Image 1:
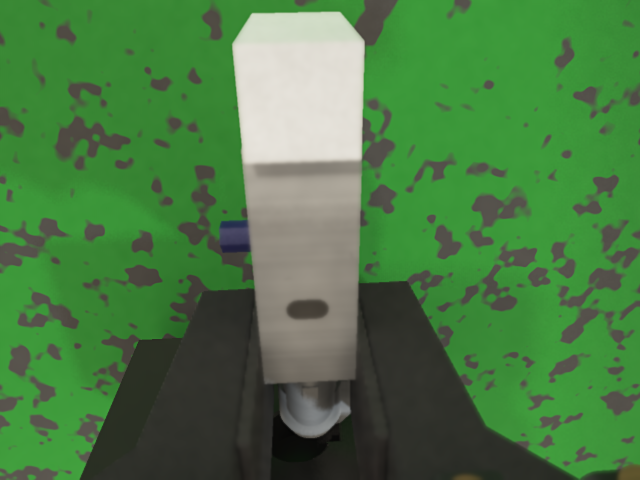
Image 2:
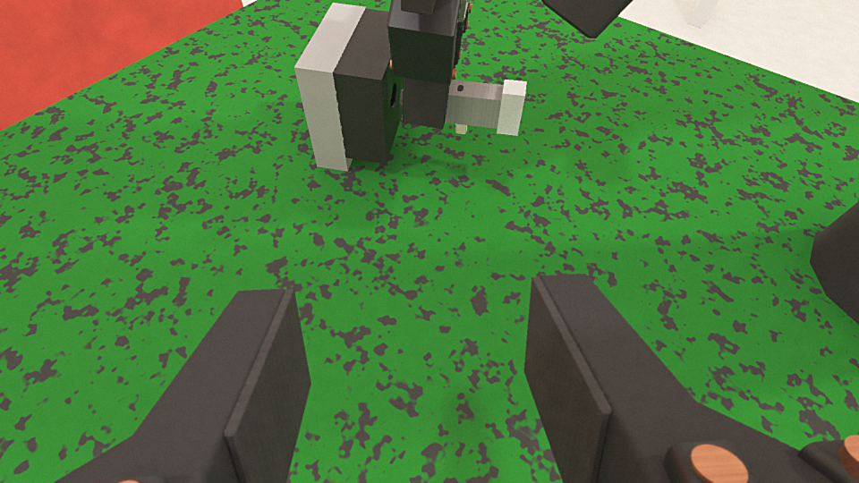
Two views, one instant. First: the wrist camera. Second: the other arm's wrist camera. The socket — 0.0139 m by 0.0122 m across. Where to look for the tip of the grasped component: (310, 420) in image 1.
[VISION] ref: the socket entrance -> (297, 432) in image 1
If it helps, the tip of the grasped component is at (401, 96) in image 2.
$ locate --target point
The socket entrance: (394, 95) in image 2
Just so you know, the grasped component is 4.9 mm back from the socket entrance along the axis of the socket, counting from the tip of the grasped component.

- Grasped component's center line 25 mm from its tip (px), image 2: (447, 101)
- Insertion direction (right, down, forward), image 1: [0.02, 0.89, 0.46]
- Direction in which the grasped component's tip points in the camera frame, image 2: [-0.98, -0.14, 0.12]
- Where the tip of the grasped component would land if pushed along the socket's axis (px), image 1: (311, 439)
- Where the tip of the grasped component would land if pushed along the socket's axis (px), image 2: (392, 95)
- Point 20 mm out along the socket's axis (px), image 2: (429, 100)
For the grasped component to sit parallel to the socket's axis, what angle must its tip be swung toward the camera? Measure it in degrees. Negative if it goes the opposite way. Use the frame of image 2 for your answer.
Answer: 2
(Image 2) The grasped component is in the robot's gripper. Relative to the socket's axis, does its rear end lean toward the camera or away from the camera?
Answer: Toward
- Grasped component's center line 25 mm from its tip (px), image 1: (307, 307)
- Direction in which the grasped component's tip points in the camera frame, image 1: [0.01, 0.87, 0.50]
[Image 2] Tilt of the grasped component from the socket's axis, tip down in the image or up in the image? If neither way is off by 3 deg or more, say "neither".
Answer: neither
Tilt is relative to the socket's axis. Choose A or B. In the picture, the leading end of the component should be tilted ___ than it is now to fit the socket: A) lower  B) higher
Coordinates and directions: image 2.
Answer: B
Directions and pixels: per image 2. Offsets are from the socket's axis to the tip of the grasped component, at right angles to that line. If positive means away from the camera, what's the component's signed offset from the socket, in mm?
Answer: -3.2 mm
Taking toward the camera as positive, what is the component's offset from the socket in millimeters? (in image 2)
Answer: 3.2 mm
